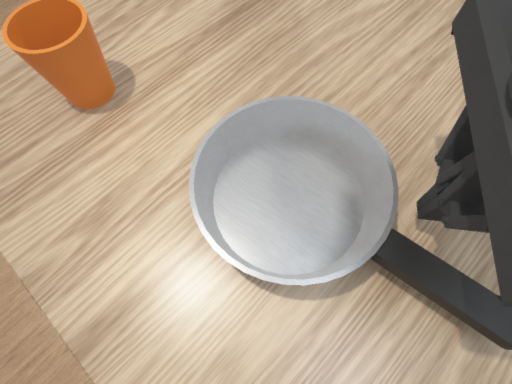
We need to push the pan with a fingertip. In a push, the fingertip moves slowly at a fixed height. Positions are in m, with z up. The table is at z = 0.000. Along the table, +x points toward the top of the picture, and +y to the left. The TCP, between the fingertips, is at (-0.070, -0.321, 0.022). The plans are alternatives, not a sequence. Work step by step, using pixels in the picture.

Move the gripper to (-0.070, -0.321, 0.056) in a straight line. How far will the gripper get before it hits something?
Path of the gripper's tip: (431, 211) to (458, 193)
Height above the table: 0.022 m to 0.056 m
Nothing is in the way.
Answer: All the way

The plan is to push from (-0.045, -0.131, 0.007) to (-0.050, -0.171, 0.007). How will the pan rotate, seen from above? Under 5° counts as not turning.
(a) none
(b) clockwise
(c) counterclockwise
Center of mass: (296, 198)
Path: (180, 189) to (229, 195)
Looking along the push, its line passes 0.001 m right of the center of mass.
That leaves almost no lever to turn it.
Answer: a

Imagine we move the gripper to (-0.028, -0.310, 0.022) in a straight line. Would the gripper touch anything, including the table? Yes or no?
Path of the gripper's tip: (431, 211) to (404, 161)
Height above the table: 0.022 m to 0.022 m
Nothing is in the way.
Answer: No

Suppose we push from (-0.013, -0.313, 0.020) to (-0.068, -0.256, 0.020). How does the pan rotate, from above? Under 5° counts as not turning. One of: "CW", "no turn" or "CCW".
Center of mass: (296, 198)
Path: (404, 146) to (341, 210)
Looking along the push, its line passes 0.031 m left of the center of mass.
Pushing on the left turns it clockwise.
Answer: CW

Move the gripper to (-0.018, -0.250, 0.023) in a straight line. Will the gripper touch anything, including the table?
Path of the gripper's tip: (431, 211) to (328, 150)
Height above the table: 0.022 m to 0.023 m
After 0.025 m, a finger hits the pan at (396, 190).
Answer: Yes.

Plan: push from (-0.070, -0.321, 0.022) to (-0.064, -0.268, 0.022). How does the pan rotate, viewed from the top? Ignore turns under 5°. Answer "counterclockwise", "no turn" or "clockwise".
Center of mass: (296, 198)
Path: (431, 211) to (357, 203)
Looking along the push, its line passes 0.003 m left of the center of mass.
That leaves almost no lever to turn it.
Answer: no turn

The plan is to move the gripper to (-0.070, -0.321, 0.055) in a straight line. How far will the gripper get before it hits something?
Path of the gripper's tip: (431, 211) to (456, 194)
Height above the table: 0.022 m to 0.055 m
Nothing is in the way.
Answer: All the way

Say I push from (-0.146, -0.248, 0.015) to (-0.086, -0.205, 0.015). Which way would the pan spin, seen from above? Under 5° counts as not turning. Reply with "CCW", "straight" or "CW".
Center of mass: (296, 198)
Path: (339, 324) to (273, 235)
Looking along the push, its line passes 0.033 m left of the center of mass.
Pushing on the left turns it clockwise.
Answer: CW
